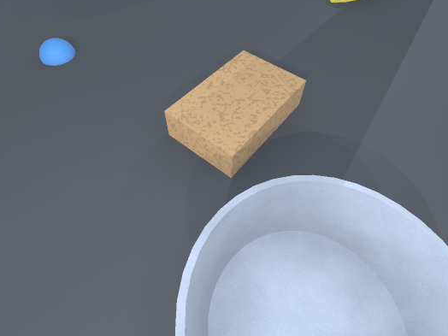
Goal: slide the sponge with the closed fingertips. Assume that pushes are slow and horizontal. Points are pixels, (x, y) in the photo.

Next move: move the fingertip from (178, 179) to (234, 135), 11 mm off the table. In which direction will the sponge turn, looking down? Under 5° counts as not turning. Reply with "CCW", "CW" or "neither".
CCW
